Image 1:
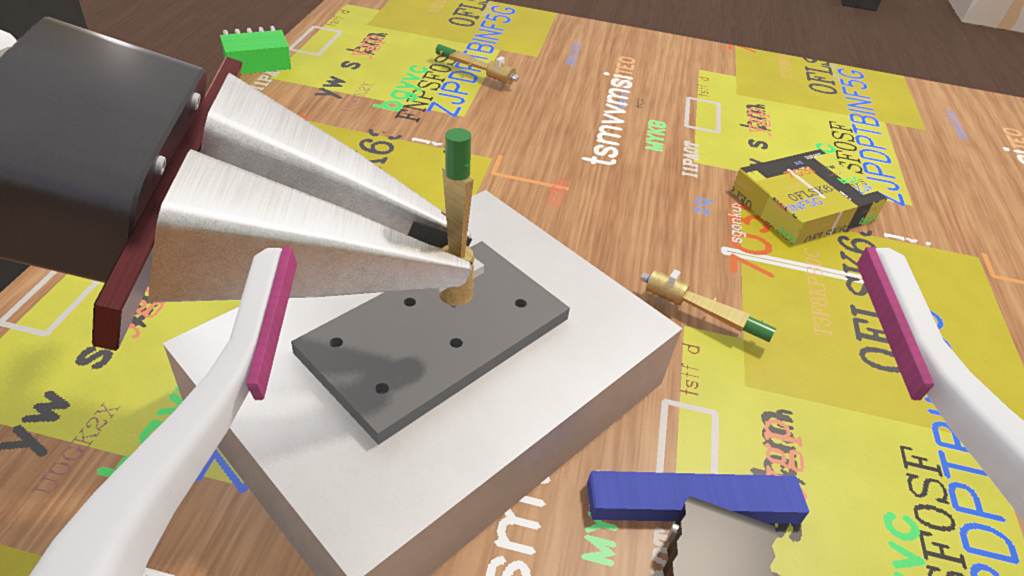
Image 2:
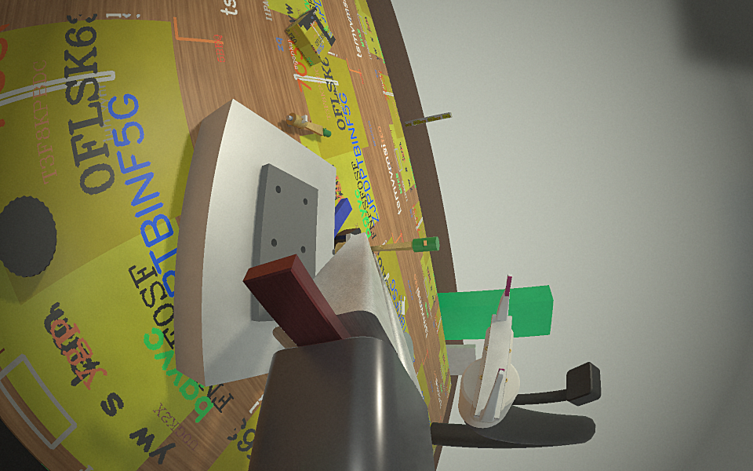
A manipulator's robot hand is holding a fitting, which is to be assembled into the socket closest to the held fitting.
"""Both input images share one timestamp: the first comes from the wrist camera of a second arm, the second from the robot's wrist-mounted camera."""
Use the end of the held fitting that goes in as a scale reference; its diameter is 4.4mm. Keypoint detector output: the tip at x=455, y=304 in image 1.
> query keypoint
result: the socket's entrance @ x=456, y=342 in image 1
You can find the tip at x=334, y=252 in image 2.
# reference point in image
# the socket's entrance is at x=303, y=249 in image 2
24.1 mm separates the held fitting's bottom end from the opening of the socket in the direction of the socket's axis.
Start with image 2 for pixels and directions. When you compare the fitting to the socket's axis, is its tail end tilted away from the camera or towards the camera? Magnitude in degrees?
towards, 2.2°
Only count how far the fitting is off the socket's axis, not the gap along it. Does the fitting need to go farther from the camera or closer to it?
Closer to the camera, by 1.3 mm.
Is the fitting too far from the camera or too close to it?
Too far from the camera, by 1.3 mm.
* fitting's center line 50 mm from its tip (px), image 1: x=457, y=184
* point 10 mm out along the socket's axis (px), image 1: x=457, y=324
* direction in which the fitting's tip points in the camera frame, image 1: [-0.06, 0.74, 0.67]
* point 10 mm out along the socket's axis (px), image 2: x=314, y=248
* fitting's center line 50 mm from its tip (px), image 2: x=407, y=246
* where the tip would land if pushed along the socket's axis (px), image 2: x=304, y=254
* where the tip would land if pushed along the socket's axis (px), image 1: x=453, y=350
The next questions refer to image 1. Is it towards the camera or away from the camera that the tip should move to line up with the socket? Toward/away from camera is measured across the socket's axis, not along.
away
